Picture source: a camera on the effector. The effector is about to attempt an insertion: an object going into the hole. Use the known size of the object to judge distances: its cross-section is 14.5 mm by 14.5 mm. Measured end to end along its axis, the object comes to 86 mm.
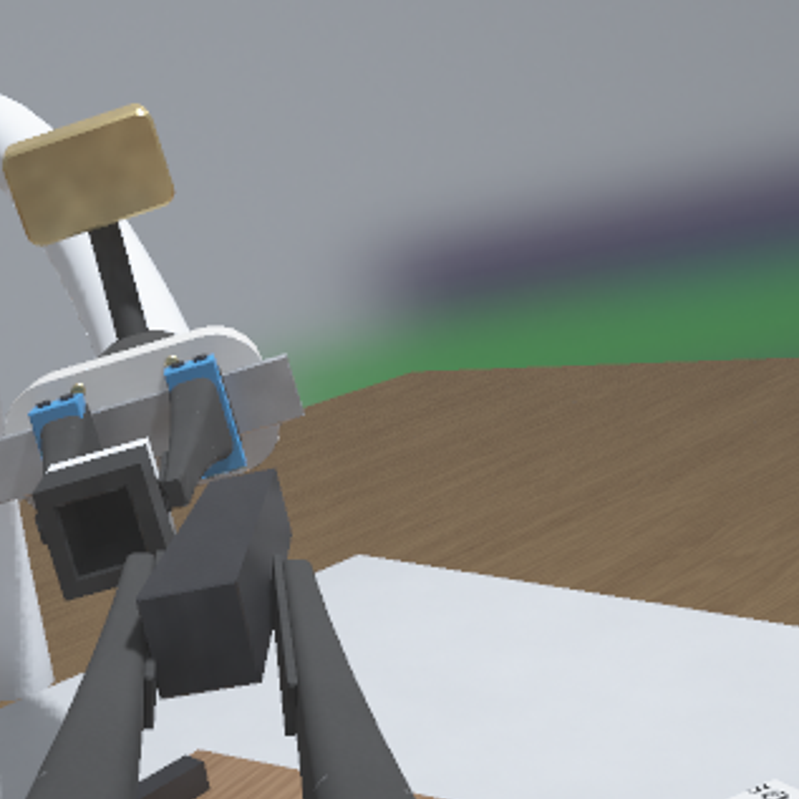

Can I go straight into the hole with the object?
No. Swing the object's back end 7 degrees right, pivoting on its leading end. Roll it 3 degrees counterclockwise, as seen from its back end. Move the object 32.7 mm left and 9.2 mm toward the bottom of the picture. Then slide it straight in.
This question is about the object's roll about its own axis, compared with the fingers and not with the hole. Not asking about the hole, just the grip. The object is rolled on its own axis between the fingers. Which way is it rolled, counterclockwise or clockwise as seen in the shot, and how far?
Counterclockwise, 15°
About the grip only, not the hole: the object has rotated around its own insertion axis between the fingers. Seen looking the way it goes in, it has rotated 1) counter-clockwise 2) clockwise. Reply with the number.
1
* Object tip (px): (250, 507)
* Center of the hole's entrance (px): (102, 532)
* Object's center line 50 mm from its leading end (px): (225, 570)
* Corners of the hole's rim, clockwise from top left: (56, 508), (126, 488), (148, 557), (78, 577)
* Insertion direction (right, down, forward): [0.08, -0.07, 0.99]
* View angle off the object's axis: 13 degrees
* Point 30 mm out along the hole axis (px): (88, 573)
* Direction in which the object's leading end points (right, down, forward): [0.20, -0.04, 0.98]
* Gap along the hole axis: 11.2 mm
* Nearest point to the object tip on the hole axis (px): (97, 546)
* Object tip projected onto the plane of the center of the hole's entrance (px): (248, 495)
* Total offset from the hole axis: 33.9 mm
